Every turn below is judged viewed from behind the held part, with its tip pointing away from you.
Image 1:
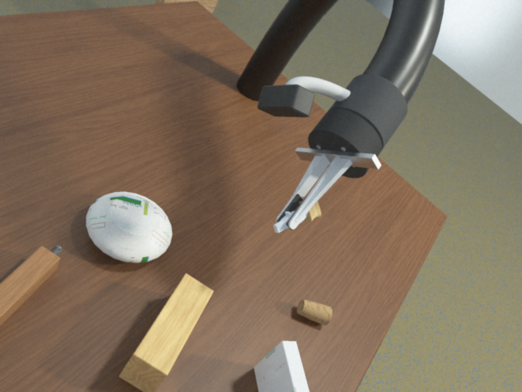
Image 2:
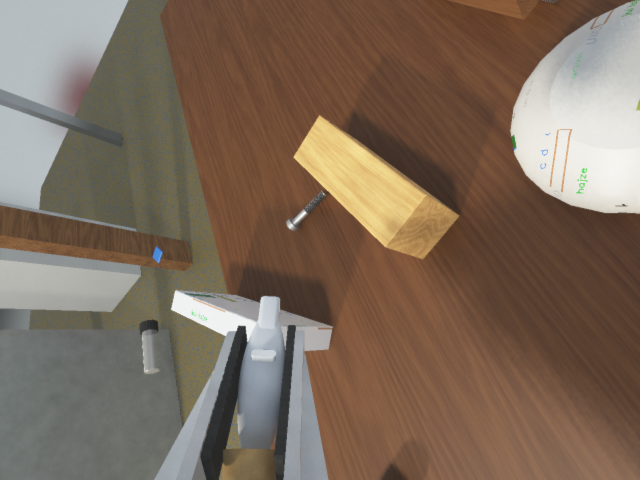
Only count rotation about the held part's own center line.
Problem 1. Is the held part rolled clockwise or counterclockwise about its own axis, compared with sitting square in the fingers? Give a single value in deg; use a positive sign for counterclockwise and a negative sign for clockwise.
-6

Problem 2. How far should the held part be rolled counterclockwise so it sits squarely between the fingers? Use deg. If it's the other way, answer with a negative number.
6
